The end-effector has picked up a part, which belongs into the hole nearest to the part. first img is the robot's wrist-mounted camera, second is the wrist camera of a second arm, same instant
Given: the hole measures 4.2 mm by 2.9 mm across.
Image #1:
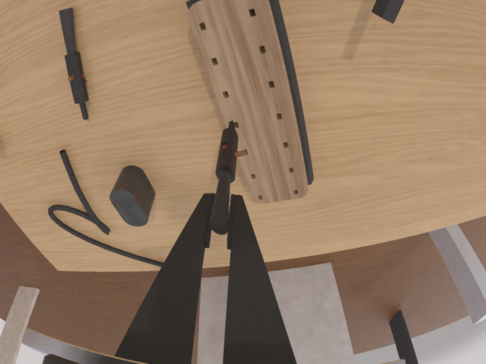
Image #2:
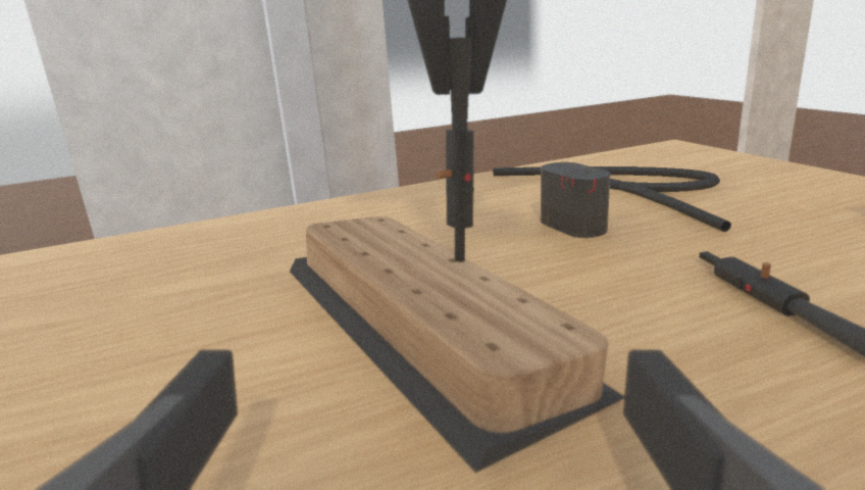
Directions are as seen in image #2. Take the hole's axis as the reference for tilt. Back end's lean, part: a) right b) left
b
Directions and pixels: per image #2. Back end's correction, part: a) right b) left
a
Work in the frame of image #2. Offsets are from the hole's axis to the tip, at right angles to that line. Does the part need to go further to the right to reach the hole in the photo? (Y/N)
N
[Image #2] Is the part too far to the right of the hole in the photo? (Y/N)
Y
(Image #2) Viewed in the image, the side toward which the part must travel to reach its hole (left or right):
Left
